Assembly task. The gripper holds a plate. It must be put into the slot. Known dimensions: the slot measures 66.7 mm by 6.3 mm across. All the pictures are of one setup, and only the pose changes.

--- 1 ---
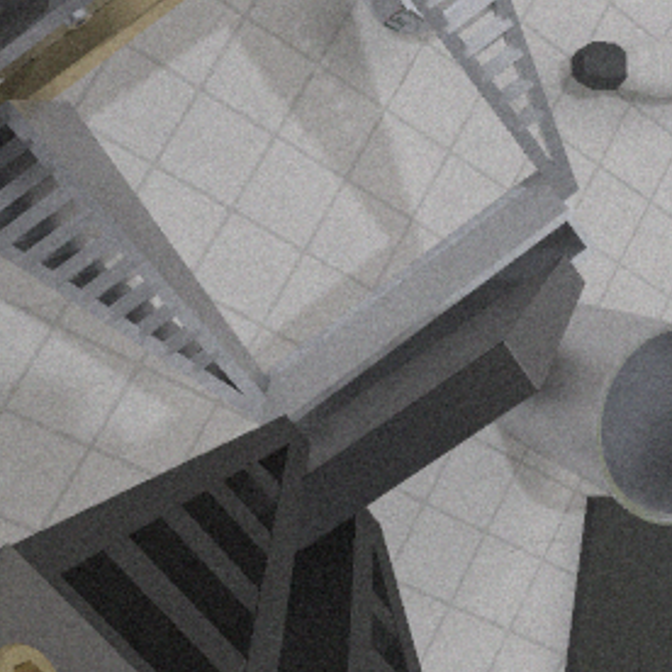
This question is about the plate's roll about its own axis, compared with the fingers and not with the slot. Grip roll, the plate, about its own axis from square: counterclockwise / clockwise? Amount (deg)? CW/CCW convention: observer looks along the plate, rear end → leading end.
1 deg counterclockwise

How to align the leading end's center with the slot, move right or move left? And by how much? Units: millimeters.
2.4 mm right

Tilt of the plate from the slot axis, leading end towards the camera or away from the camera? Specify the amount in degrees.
10 deg away

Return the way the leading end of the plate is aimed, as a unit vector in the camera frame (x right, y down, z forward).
[0.14, -0.06, 0.99]

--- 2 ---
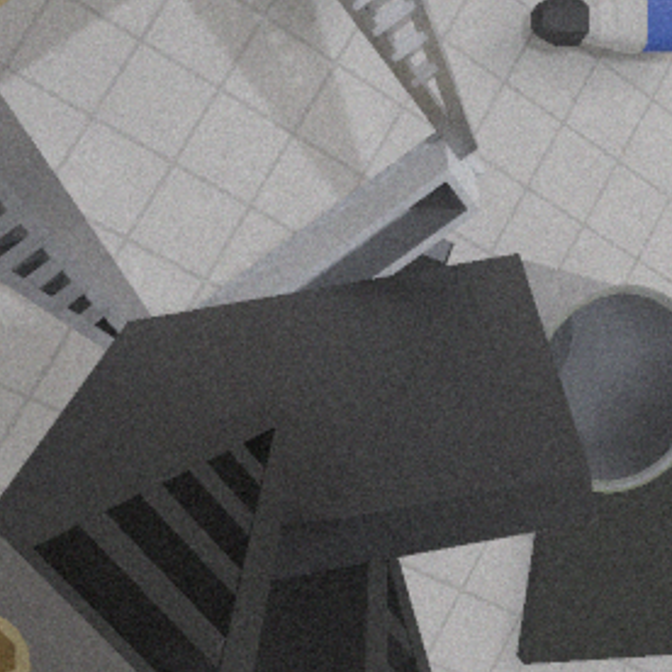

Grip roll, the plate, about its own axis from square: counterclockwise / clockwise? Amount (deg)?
26 deg clockwise

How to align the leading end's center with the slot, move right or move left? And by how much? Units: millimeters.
4.0 mm left

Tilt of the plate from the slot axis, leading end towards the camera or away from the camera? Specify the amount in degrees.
0 deg

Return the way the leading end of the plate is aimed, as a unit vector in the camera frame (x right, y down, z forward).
[-0.08, -0.25, 0.97]

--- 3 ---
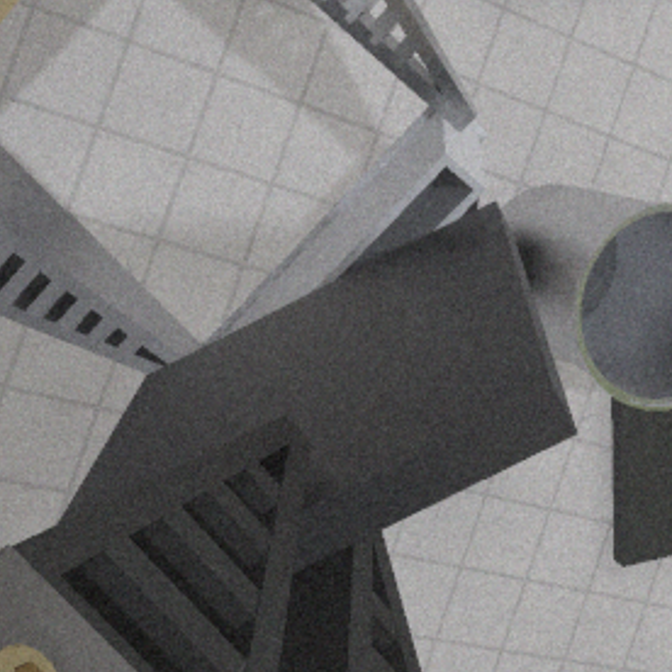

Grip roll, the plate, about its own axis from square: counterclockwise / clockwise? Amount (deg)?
9 deg clockwise

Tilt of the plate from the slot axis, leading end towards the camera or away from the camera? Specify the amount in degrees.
6 deg away

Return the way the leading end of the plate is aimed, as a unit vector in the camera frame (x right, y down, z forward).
[-0.08, -0.25, 0.97]

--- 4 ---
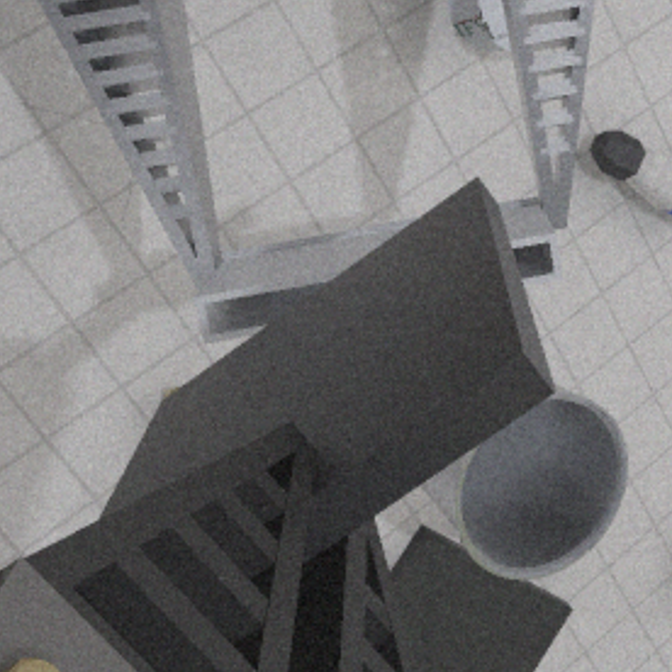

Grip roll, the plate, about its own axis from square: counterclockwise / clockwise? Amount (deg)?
0 deg

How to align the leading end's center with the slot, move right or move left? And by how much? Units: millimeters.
7.8 mm right

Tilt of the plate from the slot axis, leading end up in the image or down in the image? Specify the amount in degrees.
5 deg up

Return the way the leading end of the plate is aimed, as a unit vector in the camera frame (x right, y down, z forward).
[-0.08, -0.25, 0.97]

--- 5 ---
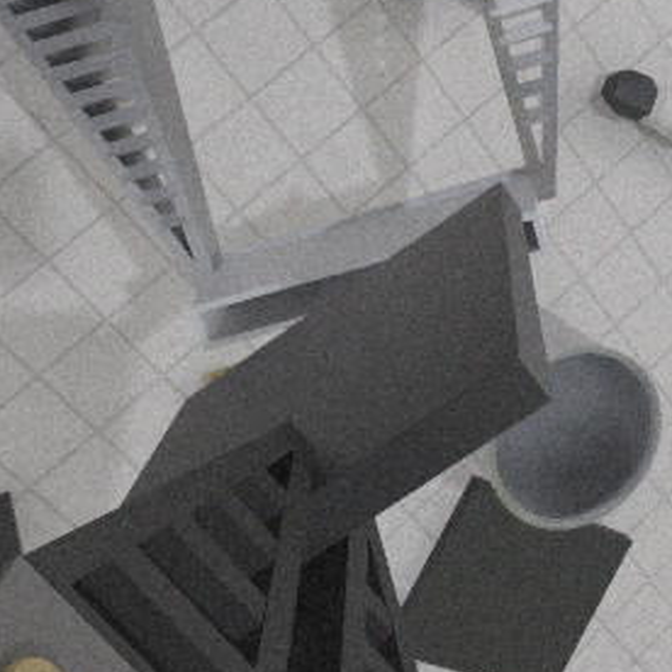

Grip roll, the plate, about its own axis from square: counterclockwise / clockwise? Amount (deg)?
0 deg

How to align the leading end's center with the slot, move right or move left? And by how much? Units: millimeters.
1.9 mm right

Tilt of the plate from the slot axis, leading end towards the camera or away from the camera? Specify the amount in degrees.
0 deg

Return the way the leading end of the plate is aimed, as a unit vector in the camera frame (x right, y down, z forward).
[-0.03, -0.24, 0.97]
